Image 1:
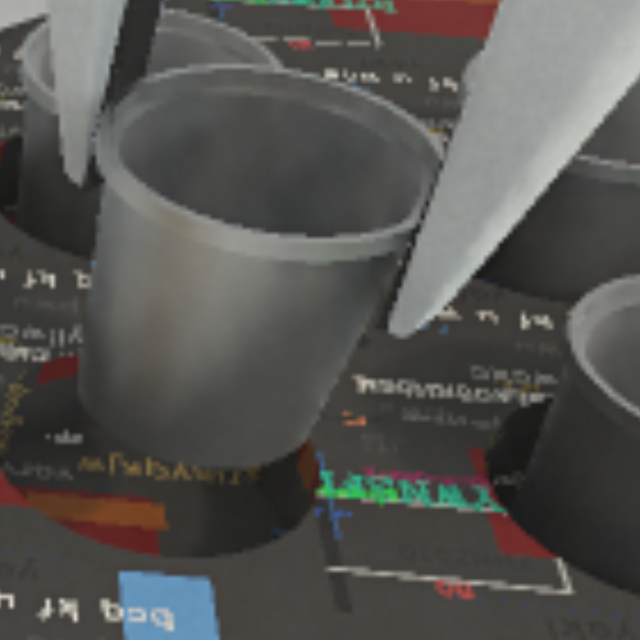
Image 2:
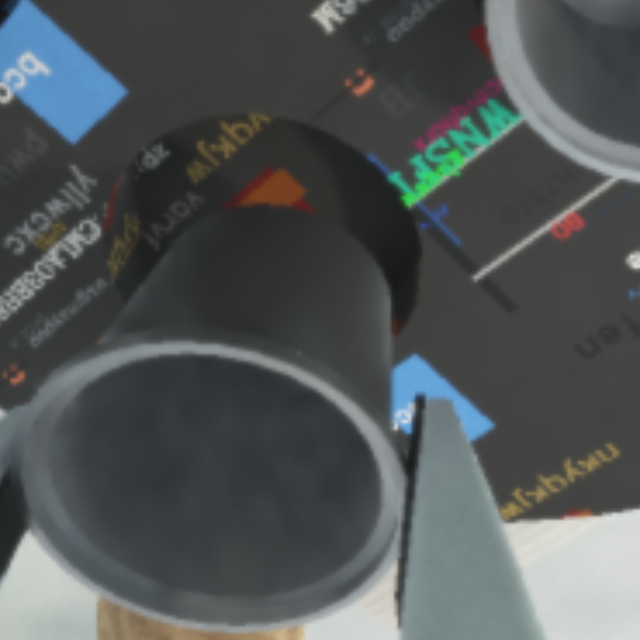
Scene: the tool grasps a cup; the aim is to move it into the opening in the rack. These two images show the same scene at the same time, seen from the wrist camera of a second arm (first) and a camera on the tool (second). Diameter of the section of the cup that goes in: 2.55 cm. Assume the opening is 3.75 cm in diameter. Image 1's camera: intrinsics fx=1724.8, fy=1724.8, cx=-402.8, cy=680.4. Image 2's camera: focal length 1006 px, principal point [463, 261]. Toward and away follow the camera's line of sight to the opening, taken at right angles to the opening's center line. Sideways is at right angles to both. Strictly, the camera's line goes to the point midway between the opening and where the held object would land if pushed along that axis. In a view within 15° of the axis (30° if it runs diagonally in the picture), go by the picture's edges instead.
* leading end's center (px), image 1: [194, 394]
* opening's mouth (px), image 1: [152, 447]
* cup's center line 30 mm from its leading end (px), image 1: [273, 147]
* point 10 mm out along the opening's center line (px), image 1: [173, 376]
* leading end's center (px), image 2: [275, 305]
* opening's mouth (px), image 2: [264, 260]
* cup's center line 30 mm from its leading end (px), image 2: [211, 502]
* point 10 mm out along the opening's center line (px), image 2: [247, 308]
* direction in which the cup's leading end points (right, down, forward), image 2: [0.02, -0.52, 0.85]
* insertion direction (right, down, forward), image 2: [0.02, -0.52, 0.85]
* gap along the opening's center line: 9.3 mm
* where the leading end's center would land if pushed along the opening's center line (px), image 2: [289, 261]
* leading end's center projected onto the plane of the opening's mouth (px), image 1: [172, 460]
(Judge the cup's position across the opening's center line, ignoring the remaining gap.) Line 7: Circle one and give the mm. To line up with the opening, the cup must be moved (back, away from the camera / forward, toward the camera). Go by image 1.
Back, away from the camera, 1.3 mm
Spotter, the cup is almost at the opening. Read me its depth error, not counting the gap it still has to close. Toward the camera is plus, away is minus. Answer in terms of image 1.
+1.3 mm
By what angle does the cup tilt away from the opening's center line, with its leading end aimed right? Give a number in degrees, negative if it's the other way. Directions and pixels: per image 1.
0
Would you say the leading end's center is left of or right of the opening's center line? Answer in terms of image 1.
right
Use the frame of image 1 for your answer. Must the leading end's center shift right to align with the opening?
no
